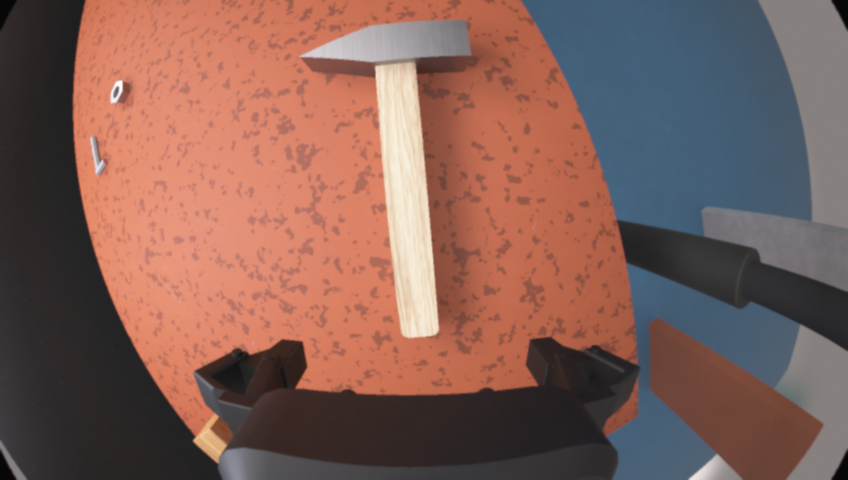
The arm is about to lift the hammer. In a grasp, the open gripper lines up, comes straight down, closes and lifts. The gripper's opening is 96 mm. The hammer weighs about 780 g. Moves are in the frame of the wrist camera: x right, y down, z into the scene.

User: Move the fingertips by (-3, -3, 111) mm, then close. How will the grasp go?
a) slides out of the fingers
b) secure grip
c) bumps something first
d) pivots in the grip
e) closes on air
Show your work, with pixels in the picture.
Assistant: Open fingertips: (355, 299) and (477, 298)
Their height above the table: 5 mm
Way in: clear.
The fingers overlap it by 18 mm from their tips.
Width at the pads: 28 mm
Once gripped, the pads press on it about 5° from head-on.
Weight: about 780 g
Center of mass: (400, 63), 179 mm horizontally from the middle of where it's gripped
That's more twist than the pads can resist.
Answer: d
